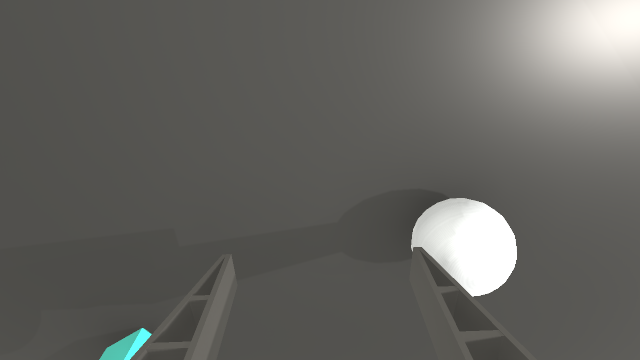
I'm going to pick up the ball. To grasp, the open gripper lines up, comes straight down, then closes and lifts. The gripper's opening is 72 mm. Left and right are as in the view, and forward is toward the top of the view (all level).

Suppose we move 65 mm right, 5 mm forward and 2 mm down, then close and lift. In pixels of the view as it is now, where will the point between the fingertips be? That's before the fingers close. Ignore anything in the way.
(481, 251)

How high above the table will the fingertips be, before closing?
24 mm

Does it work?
Yes
